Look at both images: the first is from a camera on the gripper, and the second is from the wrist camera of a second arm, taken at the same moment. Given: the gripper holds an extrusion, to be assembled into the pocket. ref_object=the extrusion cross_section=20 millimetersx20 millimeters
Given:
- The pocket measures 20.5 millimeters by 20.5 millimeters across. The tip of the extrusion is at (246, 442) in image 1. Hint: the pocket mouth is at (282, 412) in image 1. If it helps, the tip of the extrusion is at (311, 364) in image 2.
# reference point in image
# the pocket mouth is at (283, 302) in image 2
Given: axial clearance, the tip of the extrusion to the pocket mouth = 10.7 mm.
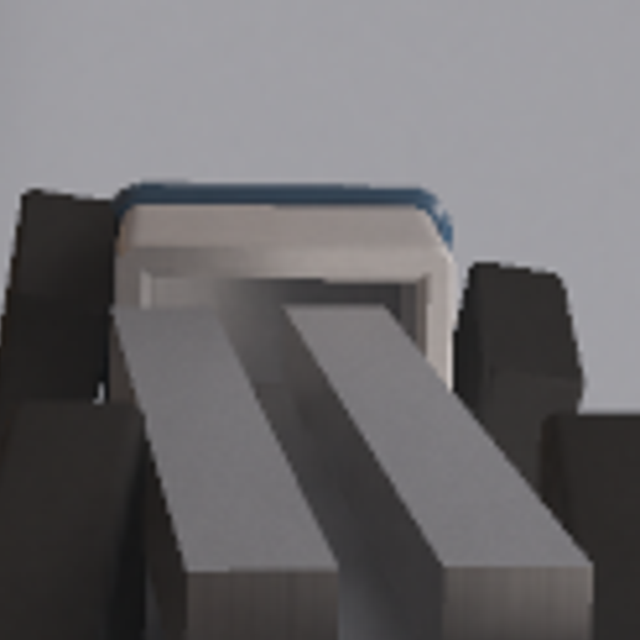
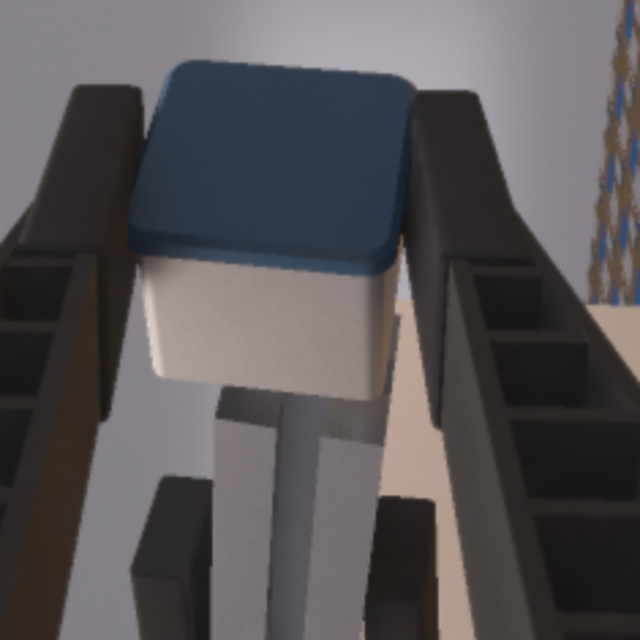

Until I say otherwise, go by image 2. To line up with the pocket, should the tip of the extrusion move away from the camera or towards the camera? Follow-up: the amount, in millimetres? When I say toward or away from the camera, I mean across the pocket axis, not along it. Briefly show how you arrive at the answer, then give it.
Leading end at (311, 364), pocket at (283, 302)
Gap along the axis ≈ 10.7 mm
Pushed straight in, it lands at (308, 305)
Its miss has a component of 3.9 px towards the camera
Scale that way ≈ 6.52 px/mm
Offset = 3.9 / 6.52 = 0.6 mm
Answer: Away, 0.6 mm
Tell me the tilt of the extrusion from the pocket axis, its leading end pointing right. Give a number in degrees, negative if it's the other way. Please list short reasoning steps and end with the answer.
Leading end at (311, 364)
50 mm back along its center line: (293, 593)
If it were straight, that would be at (321, 596)
The difference has a component of 27.8 px left
At about 7.11 px/mm, that's 27.8 / 7.11 = 3.9 mm
Its tail end leans asin(3.9 / 50) = 4° that way, so its leading end points right
Answer: 4
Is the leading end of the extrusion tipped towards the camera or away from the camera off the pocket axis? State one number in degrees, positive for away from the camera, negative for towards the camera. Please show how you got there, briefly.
Leading end at (311, 364)
50 mm back along its center line: (293, 593)
If it were straight, that would be at (321, 596)
The difference has a component of 3.8 px away from the camera
At about 6.49 px/mm, that's 3.8 / 6.49 = 0.6 mm
Its tail end leans asin(0.6 / 50) = 1° that way, so its leading end points towards the camera
Answer: -1
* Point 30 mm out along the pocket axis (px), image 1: (294, 503)
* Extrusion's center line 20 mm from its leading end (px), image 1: (274, 507)
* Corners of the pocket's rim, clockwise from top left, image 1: (150, 278), (418, 282), (412, 544), (147, 542)
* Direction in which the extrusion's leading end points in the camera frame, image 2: [0.02, -0.79, -0.61]
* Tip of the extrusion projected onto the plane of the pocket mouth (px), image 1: (243, 412)
